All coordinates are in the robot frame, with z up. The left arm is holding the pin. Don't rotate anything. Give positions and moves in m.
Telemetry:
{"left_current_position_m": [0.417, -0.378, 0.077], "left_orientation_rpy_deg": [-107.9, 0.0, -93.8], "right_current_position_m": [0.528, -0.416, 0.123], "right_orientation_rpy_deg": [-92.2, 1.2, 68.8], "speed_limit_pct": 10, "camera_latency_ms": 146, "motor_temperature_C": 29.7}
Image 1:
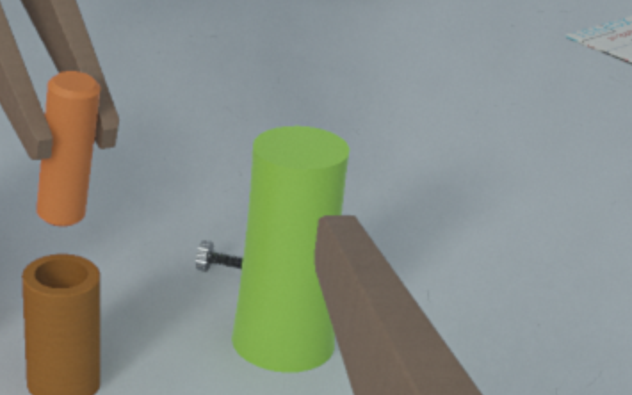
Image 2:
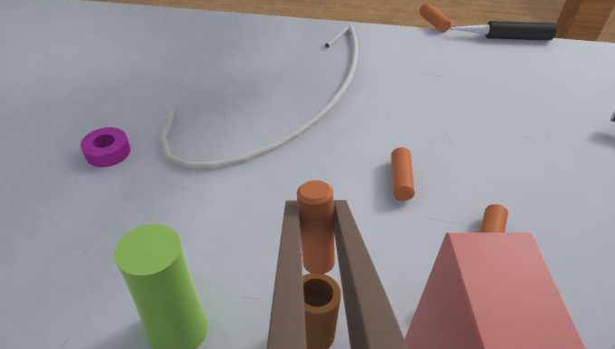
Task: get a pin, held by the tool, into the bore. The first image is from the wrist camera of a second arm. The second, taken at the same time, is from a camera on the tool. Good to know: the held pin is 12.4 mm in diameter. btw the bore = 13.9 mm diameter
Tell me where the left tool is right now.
[0.417, -0.378, 0.077]

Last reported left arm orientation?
[-107.9, 0.0, -93.8]

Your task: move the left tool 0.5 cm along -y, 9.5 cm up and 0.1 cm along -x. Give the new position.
[0.416, -0.383, 0.172]
